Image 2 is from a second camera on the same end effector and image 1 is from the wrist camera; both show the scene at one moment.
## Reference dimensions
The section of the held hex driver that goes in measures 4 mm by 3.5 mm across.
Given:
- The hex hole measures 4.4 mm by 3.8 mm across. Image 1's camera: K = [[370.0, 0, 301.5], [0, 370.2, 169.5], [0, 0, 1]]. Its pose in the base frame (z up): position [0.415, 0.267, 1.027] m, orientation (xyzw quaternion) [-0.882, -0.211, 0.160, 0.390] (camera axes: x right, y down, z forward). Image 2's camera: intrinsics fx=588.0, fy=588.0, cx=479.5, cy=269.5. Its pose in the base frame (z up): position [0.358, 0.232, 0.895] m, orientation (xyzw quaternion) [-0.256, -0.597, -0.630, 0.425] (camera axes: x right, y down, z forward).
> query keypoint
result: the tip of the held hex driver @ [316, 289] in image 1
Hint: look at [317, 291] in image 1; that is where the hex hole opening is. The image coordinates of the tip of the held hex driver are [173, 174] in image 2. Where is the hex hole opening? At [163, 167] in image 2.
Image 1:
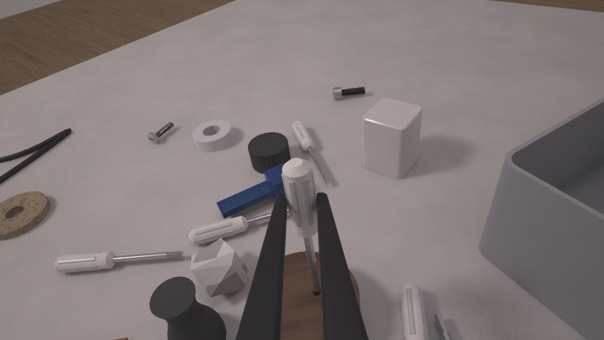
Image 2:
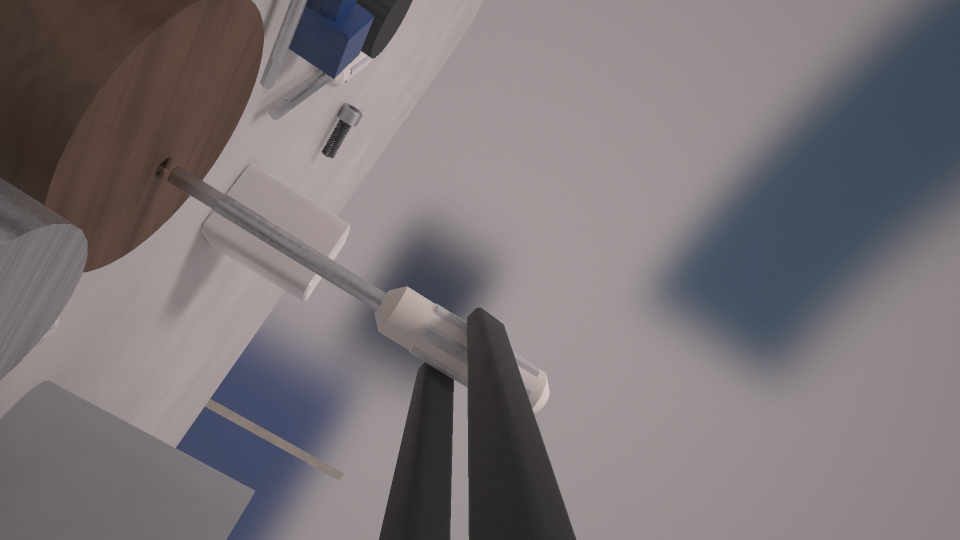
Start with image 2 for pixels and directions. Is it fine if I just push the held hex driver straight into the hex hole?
No. Turn the held hex driver 6° counterclockwise, as seen from its rear end. Then guide it straight in.
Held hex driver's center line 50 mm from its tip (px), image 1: [306, 226]
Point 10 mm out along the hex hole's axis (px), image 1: [315, 280]
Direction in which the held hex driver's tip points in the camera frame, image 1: [0.12, 0.76, 0.64]
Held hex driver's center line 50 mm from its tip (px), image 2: [396, 311]
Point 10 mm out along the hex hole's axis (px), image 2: [210, 196]
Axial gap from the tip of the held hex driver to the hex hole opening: 2 mm
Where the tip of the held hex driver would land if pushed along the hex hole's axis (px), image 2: [163, 167]
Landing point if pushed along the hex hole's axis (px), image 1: [317, 291]
